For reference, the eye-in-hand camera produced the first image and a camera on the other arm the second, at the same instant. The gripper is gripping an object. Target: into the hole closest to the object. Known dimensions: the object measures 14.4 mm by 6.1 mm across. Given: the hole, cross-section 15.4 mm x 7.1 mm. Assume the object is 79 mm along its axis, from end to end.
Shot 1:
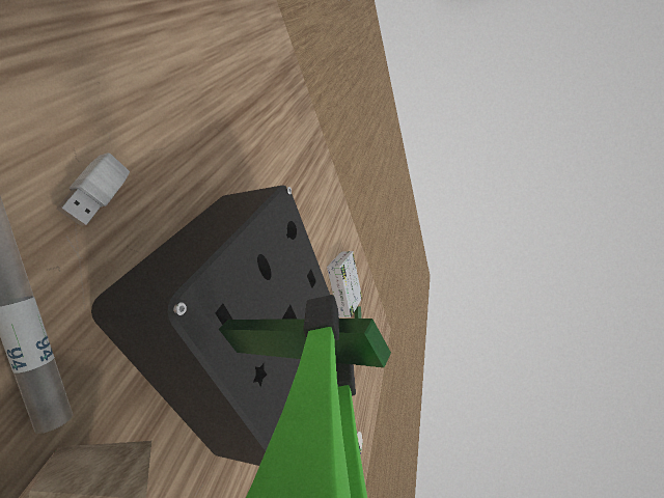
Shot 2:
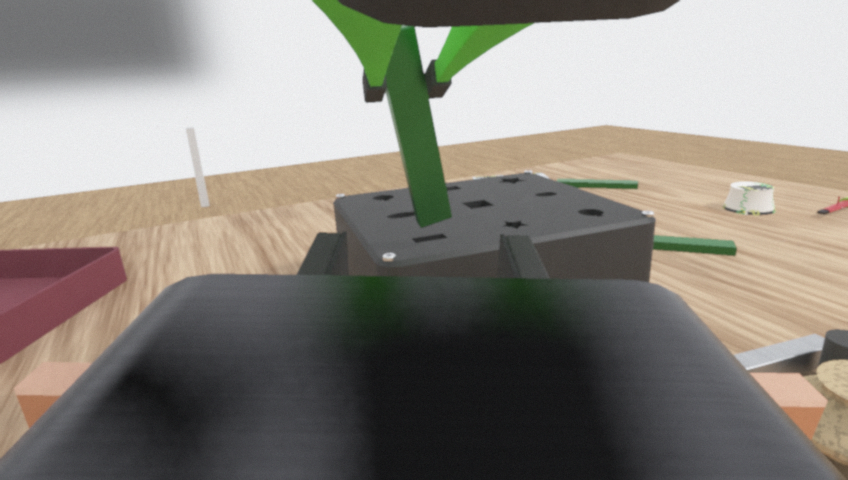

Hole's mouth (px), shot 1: (226, 319)
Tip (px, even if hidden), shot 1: (231, 336)
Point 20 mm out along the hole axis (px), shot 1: (259, 319)
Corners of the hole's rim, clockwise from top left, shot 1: (223, 302), (236, 324), (229, 335), (214, 313)
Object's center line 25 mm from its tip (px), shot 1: (266, 337)
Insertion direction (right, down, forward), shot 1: [-0.91, 0.07, 0.40]
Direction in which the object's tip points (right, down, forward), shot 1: [-0.76, 0.14, 0.64]
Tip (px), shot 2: (434, 220)
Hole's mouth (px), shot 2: (429, 238)
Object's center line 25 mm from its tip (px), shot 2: (423, 168)
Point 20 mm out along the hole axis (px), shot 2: (427, 195)
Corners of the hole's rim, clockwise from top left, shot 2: (411, 238), (442, 233), (448, 237), (415, 243)
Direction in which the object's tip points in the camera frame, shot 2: [0.19, 0.82, 0.54]
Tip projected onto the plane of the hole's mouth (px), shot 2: (435, 246)
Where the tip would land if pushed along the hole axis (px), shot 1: (211, 335)
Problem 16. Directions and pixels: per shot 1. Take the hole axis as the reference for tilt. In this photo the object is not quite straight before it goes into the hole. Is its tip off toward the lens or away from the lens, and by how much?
Away from the lens, 16.6°
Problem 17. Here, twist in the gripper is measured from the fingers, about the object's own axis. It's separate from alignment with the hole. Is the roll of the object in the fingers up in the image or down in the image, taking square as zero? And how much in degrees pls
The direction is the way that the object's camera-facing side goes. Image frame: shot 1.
6.6° down
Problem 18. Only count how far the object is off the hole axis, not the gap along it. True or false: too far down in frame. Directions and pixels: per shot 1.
True
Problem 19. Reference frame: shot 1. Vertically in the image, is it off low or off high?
Low
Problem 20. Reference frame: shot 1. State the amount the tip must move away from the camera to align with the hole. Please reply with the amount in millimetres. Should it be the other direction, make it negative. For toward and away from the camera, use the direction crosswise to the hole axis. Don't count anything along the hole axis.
+8.4
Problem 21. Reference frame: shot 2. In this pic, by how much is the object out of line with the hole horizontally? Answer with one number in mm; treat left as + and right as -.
-2.6 mm
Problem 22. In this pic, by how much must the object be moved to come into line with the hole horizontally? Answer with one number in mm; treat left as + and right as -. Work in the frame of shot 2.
+2.6 mm
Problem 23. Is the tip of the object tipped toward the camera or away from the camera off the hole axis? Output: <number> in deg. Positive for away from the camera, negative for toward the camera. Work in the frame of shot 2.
+14.4
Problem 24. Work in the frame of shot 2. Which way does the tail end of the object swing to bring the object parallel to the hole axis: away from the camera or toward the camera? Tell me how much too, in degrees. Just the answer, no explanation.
14.4° away
